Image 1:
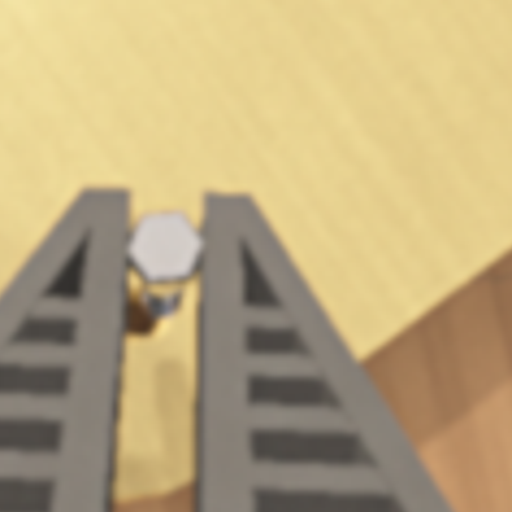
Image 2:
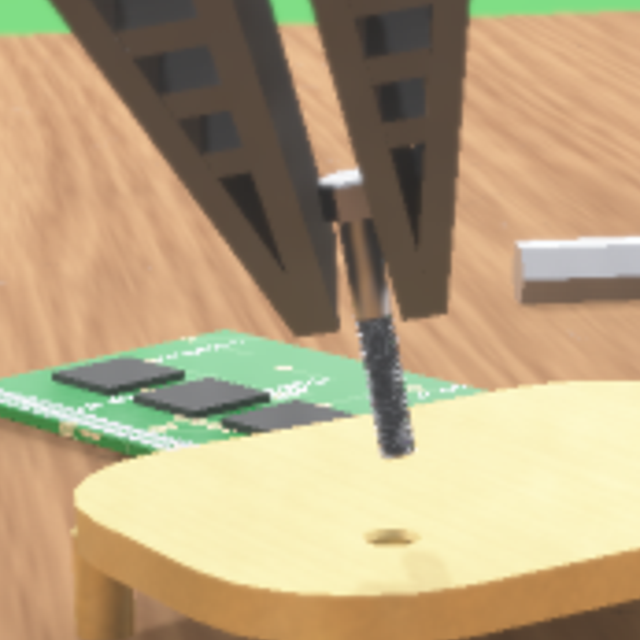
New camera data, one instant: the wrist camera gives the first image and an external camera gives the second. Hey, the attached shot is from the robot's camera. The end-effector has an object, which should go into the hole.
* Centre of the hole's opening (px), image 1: (141,314)
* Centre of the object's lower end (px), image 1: (162,300)
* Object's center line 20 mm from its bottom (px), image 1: (165,249)
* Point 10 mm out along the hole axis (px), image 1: (164,291)
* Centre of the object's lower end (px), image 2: (397,453)
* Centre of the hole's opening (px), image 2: (390,537)
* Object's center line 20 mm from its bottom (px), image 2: (352,193)
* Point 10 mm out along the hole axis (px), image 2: (391,409)
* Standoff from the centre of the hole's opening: 6.6 mm
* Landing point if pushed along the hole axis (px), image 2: (397,537)
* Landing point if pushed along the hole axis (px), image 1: (148,315)

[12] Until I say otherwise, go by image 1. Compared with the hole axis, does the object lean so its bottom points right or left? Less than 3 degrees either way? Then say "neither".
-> Right

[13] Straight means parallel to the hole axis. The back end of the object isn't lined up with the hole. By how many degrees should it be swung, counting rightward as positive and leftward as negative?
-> +10°

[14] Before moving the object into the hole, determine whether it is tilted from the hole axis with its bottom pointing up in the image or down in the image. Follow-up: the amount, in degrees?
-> Up, 1 degree
